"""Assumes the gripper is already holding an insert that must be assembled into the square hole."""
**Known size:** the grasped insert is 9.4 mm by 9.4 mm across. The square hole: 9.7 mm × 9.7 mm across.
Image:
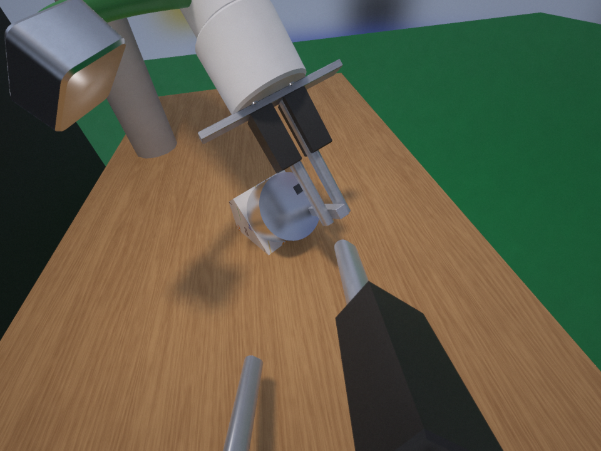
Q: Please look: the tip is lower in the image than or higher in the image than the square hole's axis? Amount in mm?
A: 26.3 mm lower
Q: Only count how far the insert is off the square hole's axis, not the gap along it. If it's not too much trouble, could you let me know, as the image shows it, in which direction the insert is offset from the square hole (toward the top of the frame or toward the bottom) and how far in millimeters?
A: Toward the bottom of the frame, 26.3 mm
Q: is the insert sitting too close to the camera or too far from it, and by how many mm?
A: too far from the camera, 8.2 mm
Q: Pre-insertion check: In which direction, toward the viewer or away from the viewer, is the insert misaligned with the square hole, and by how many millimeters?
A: Away from the viewer, 8.2 mm
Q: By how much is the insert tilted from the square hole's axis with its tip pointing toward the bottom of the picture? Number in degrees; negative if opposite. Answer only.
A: -5
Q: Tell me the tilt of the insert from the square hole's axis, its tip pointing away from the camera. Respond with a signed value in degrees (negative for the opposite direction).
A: 15
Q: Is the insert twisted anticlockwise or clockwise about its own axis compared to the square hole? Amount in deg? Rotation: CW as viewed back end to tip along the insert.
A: Unclear from this view: probably between 24 deg clockwise and 8 deg anticlockwise. I'd look again from closer, or from another side.
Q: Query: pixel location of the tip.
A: (313, 209)
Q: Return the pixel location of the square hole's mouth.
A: (298, 189)
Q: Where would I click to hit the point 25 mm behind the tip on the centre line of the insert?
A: (321, 210)
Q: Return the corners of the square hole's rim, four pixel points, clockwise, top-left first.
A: (292, 187), (299, 182), (303, 190), (297, 195)
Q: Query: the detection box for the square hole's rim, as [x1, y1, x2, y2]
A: [292, 182, 303, 195]
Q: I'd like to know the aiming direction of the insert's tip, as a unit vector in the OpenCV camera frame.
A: [-0.28, -0.07, 0.96]
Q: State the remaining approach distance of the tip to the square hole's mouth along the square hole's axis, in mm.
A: 3.2 mm
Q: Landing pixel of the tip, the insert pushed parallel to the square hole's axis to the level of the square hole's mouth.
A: (311, 210)
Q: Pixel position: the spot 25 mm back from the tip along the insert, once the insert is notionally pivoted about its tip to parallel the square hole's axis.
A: (326, 206)
